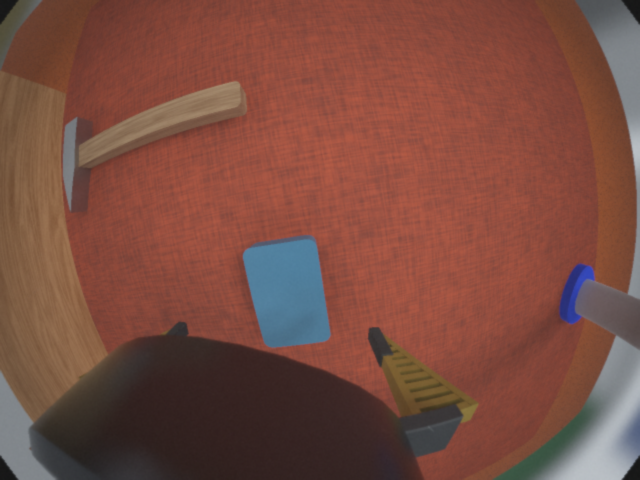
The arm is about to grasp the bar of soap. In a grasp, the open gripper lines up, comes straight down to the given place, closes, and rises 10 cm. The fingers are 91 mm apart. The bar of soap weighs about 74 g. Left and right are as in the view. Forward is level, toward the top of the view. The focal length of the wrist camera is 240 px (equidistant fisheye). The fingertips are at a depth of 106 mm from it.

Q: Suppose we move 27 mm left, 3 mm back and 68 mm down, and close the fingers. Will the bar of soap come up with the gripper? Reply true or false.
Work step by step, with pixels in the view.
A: Open fingertips: [198, 288] and [311, 291]
Their height above the table: 11 mm
Way in: a finger hits the bar of soap at [318, 293].
Answer: false

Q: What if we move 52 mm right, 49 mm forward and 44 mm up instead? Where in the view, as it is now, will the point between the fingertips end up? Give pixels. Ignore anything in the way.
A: [438, 251]

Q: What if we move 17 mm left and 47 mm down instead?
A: [257, 297]

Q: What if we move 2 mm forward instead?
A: [272, 331]

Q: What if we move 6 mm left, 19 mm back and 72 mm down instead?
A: [280, 307]
